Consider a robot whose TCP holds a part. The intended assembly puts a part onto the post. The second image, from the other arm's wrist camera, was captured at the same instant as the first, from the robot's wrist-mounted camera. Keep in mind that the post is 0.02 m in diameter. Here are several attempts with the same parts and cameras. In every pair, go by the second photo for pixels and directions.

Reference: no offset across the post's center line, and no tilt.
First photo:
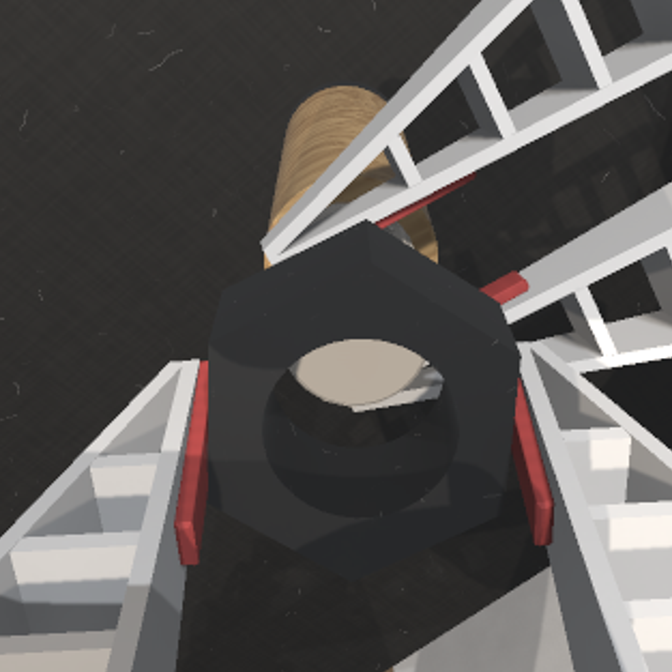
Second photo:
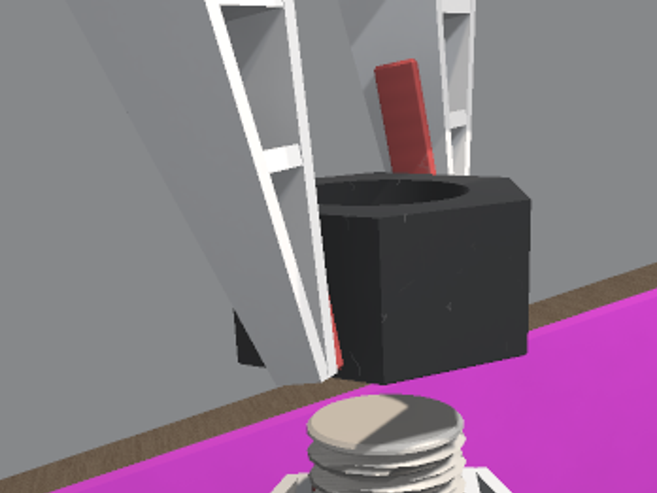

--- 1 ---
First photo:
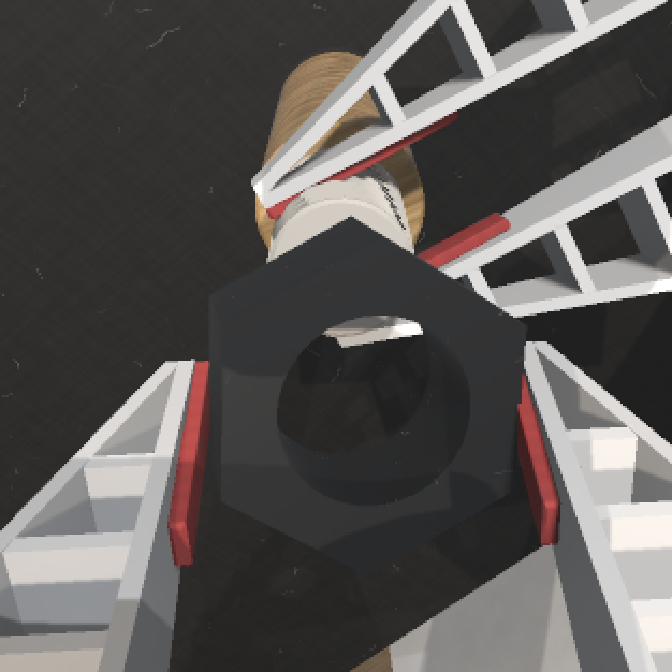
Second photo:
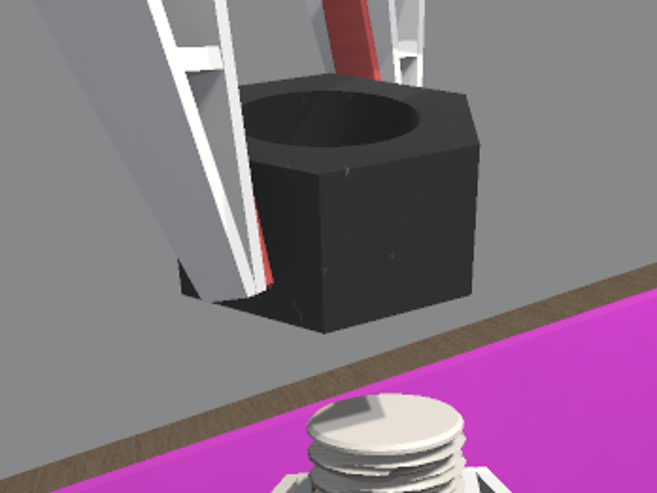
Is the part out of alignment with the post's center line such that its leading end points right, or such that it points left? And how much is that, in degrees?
2° left
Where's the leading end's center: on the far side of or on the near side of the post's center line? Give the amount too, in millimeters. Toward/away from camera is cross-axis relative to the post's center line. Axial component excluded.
3.0 mm to the far side
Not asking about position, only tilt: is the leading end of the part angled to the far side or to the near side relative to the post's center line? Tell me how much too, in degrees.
12° to the far side
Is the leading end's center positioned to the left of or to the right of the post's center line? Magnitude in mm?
5.9 mm left
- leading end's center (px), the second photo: [329, 262]
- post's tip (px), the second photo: [385, 417]

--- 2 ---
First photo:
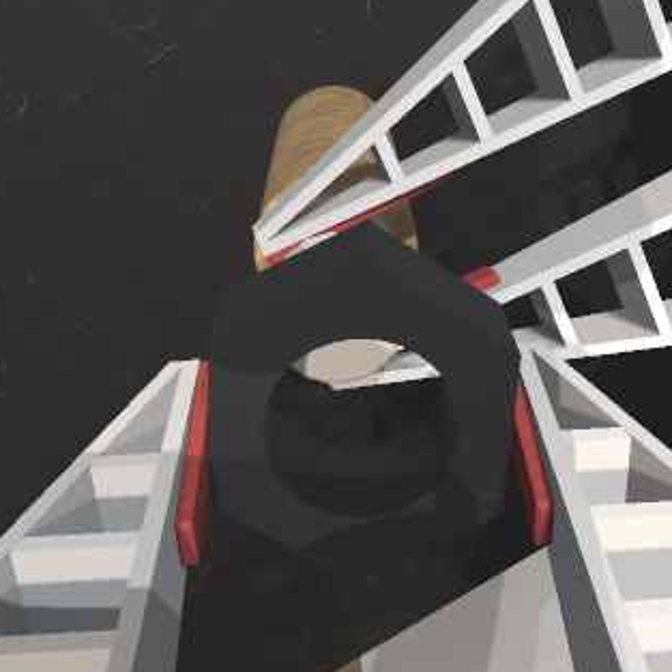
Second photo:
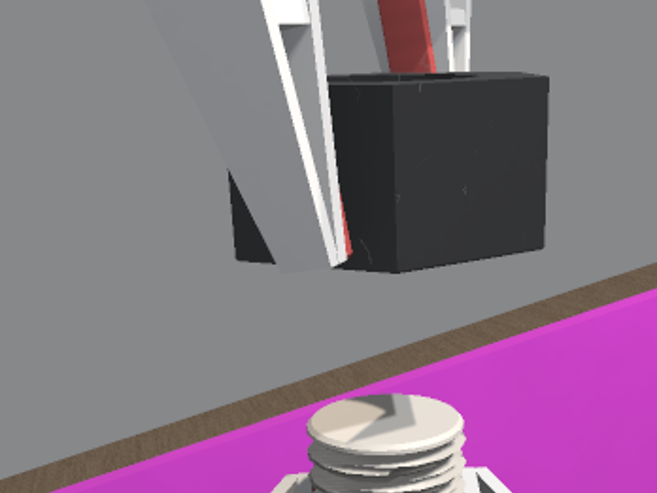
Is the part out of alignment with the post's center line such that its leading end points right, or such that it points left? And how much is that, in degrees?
0°
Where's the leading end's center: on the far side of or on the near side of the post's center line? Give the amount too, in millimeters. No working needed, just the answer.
2.9 mm to the near side
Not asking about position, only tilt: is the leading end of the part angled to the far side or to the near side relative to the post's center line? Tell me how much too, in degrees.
0°
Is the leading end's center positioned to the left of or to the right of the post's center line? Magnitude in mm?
0.8 mm right
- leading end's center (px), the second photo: [386, 239]
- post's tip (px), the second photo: [385, 417]

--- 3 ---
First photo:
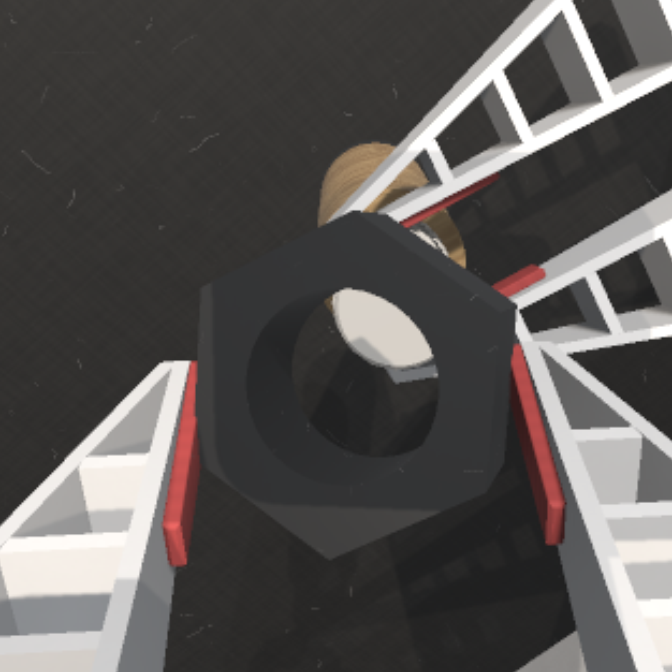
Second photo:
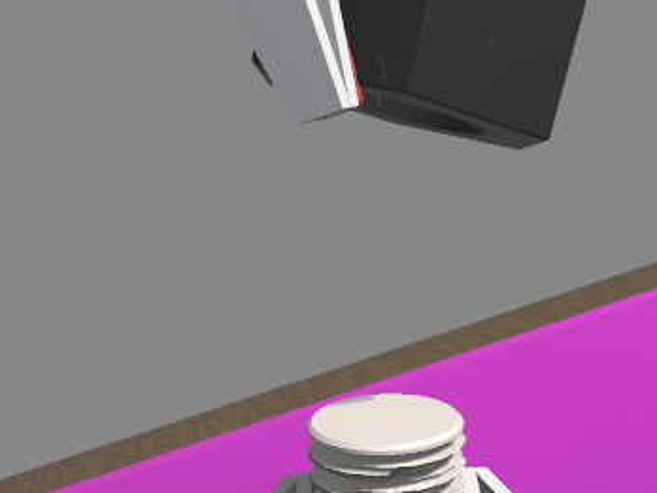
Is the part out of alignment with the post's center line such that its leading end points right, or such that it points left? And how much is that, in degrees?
15° left
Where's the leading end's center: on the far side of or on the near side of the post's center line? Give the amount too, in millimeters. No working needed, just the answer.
3.8 mm to the far side
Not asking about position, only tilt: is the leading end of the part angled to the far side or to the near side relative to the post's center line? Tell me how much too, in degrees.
9° to the near side
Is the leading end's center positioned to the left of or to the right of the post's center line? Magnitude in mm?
2.6 mm right
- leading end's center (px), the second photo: [398, 111]
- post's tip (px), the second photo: [385, 417]

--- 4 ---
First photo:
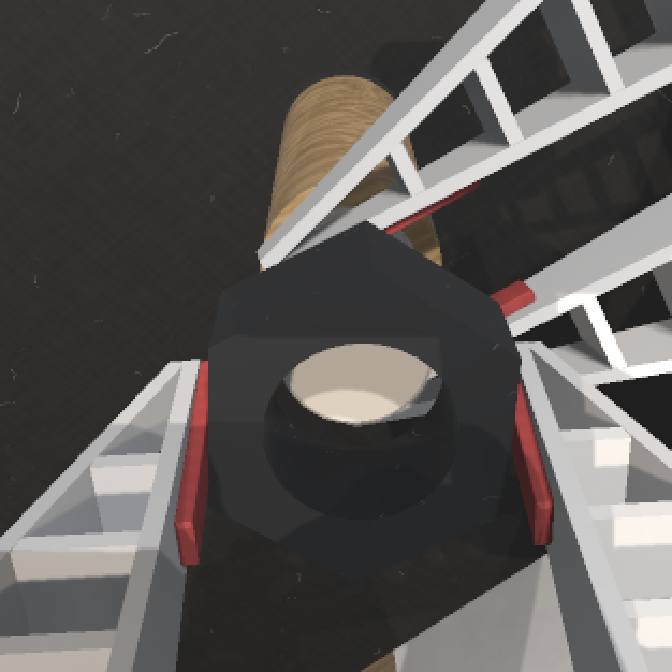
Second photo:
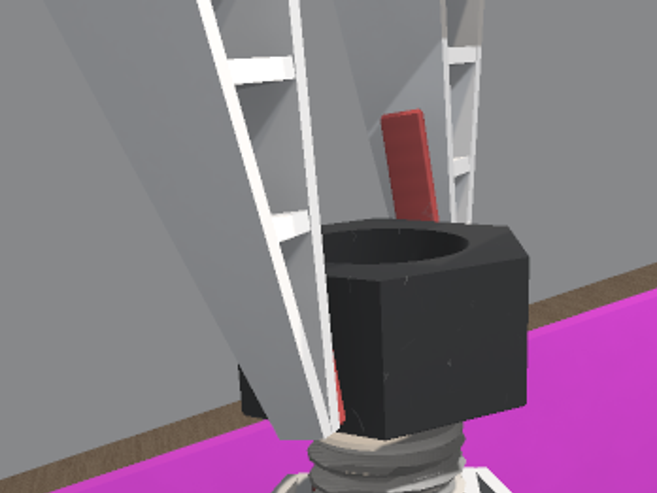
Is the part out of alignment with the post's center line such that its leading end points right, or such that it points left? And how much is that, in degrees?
0°
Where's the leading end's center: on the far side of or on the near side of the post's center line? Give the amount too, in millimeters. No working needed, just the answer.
0.0 mm
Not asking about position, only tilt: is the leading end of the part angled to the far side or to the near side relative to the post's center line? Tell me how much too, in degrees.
0°
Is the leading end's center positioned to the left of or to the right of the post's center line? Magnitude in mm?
0.0 mm
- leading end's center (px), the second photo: [383, 385]
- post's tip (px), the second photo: [385, 417]

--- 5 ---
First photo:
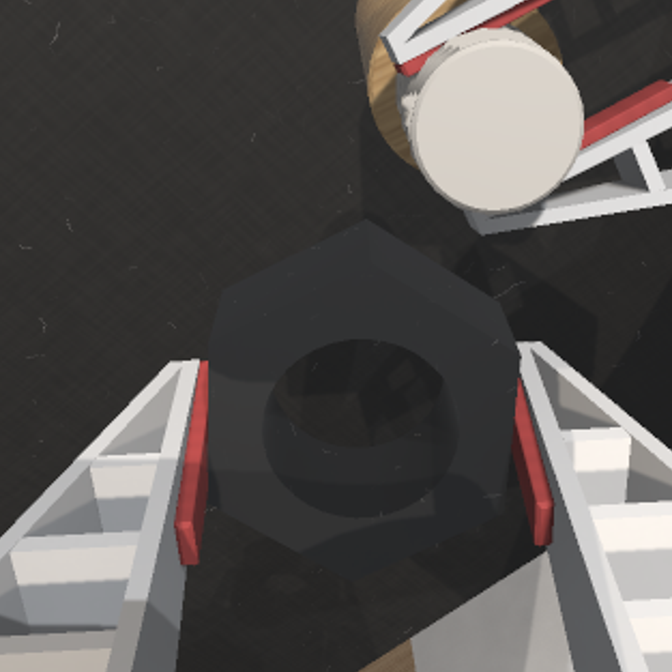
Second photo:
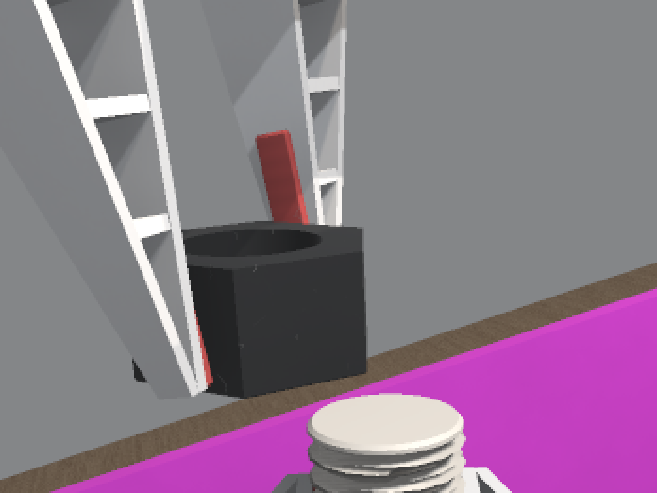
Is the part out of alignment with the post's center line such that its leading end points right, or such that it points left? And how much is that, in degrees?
0°
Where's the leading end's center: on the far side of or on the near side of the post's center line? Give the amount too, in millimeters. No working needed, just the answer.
27.8 mm to the far side
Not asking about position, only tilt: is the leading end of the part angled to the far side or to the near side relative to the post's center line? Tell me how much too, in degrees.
0°
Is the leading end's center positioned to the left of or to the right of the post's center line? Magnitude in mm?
16.4 mm left
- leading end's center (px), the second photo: [258, 358]
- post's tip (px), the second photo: [385, 417]
